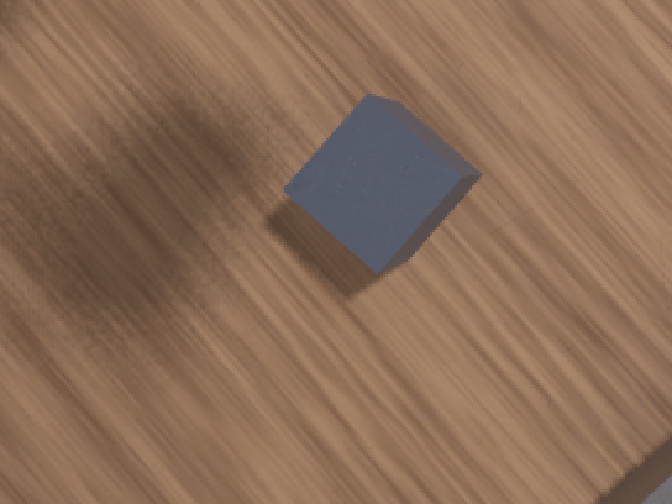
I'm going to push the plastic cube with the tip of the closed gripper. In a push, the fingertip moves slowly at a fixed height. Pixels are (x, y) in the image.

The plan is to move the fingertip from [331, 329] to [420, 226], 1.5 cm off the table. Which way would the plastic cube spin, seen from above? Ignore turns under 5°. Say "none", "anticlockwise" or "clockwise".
anticlockwise
